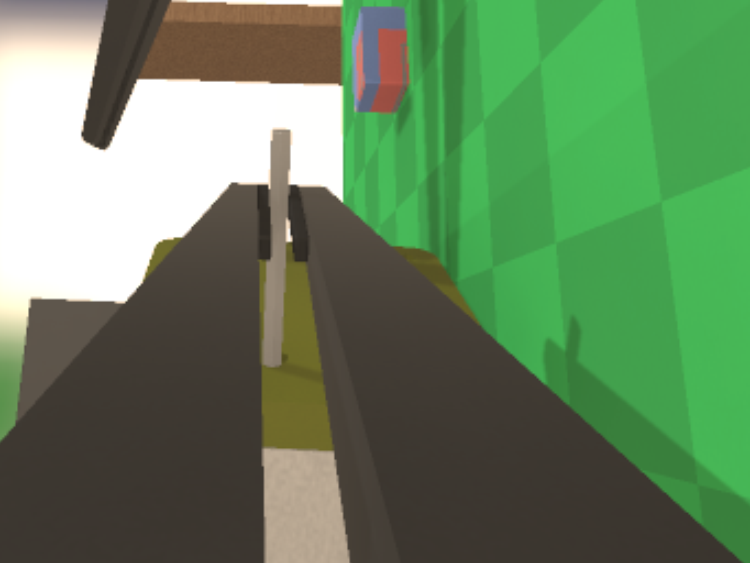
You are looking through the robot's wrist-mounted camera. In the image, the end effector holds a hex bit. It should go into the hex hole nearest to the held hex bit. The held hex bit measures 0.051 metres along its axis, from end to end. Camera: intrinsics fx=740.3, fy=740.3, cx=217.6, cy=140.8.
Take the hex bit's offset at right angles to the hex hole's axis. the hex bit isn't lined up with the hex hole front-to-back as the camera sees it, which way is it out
forward, toward the camera
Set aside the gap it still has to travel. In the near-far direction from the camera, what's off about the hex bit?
It's too near the camera.
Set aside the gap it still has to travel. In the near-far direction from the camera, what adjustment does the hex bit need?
Move it farther from the camera.
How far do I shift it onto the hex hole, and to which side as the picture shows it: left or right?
1.4 mm to the right
